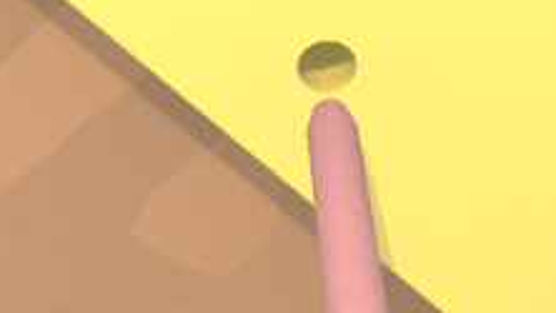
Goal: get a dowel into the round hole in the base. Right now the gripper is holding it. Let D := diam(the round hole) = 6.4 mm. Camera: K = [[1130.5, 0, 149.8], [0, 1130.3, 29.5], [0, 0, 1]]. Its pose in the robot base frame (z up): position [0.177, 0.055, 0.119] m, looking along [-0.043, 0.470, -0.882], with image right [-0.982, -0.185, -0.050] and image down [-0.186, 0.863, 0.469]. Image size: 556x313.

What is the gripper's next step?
Tilt the dowel's back end 6° closer to the camera, pivoting on its tip. Shift the dowel 0.5 mm right and 2.8 mm closer to the camera. Then guide it straight in.

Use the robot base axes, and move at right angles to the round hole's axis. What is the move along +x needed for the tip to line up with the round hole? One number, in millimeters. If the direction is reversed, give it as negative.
0.6

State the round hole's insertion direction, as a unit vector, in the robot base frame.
[0.00, 0.00, -1.00]

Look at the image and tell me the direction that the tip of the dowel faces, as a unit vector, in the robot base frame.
[0.03, -0.11, -0.99]

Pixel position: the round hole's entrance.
(326, 66)

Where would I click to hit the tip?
(329, 112)

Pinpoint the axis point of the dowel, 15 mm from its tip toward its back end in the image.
(343, 211)

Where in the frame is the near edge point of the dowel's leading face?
(327, 98)

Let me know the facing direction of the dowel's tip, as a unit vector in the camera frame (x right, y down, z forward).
[0.05, -0.57, 0.82]

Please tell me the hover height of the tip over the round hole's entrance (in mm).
4.8

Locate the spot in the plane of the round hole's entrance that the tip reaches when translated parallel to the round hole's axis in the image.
(325, 89)

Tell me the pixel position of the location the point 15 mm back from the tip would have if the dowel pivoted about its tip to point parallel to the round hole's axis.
(343, 197)
